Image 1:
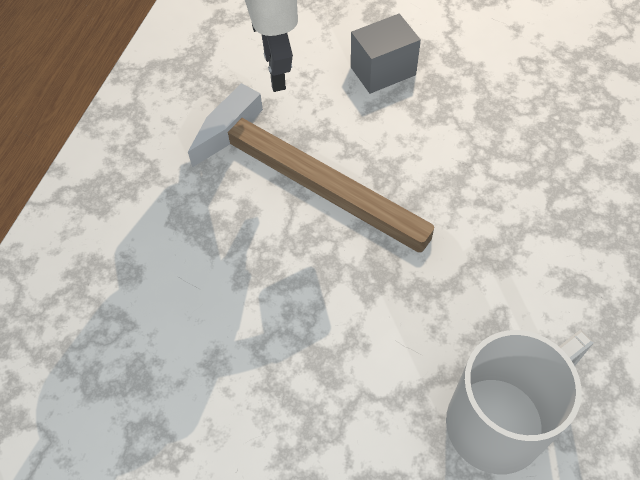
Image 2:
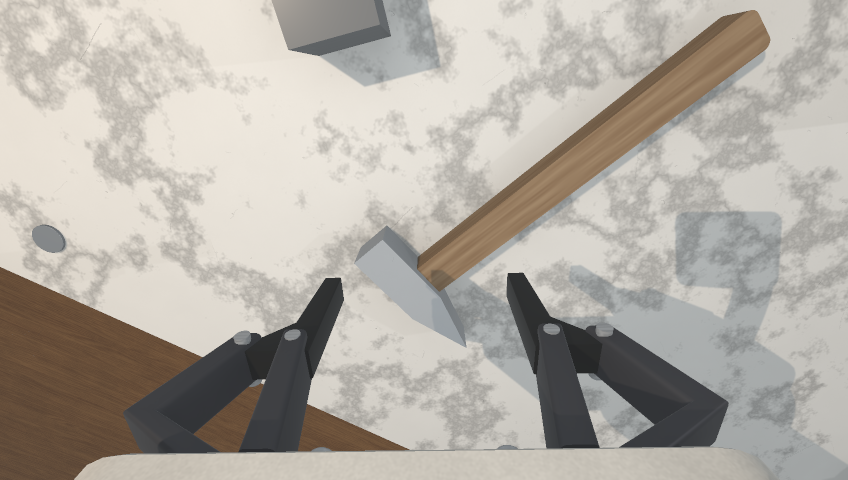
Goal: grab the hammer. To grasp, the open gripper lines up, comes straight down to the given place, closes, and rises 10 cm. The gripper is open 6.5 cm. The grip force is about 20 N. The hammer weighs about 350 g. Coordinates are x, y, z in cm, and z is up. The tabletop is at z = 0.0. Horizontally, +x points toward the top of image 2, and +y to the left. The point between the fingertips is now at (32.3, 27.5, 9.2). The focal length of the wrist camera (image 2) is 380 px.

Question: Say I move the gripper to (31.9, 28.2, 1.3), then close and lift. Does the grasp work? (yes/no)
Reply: no
